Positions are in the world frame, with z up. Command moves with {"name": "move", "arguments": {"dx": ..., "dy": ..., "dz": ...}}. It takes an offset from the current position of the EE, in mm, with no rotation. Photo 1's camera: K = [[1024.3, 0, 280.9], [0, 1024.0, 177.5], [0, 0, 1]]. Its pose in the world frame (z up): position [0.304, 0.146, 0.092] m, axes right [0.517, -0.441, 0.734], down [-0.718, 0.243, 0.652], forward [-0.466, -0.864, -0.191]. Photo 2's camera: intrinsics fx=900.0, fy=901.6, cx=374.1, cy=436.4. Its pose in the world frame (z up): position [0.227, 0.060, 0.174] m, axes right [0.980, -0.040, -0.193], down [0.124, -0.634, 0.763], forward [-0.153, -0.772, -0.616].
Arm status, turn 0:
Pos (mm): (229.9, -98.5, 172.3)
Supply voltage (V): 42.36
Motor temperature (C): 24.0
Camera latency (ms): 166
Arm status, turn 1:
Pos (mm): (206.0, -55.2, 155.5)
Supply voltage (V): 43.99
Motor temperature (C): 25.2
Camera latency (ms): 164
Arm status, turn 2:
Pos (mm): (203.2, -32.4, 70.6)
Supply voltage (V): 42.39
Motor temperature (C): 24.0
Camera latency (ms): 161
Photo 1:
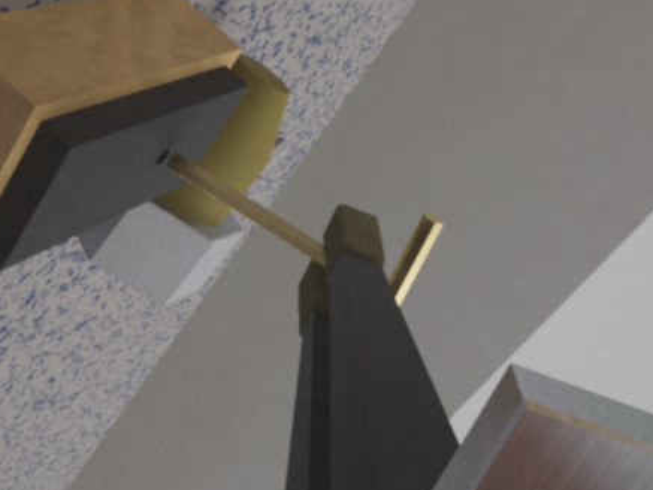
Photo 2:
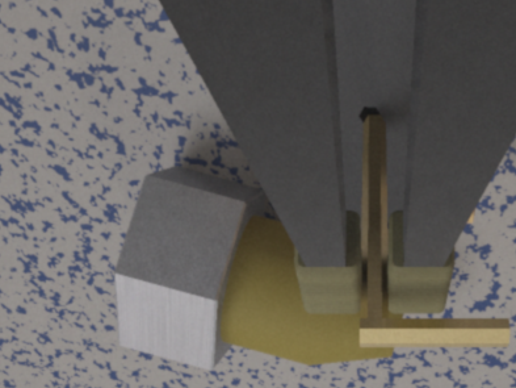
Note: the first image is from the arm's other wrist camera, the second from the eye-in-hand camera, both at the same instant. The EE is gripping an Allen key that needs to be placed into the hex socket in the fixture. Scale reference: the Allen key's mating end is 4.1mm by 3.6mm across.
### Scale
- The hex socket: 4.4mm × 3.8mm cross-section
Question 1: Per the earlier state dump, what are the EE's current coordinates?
(203.2, -32.4, 70.6)
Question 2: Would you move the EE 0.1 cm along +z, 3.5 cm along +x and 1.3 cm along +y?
{"name": "move", "arguments": {"dx": 35.0, "dy": 13.0, "dz": 1.0}}
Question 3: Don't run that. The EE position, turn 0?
(229.9, -98.5, 172.3)
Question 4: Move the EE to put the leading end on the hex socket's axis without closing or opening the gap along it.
{"name": "move", "arguments": {"dx": -1.2, "dy": -0.1, "dz": 0.0}}
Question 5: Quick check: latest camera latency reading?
161 ms
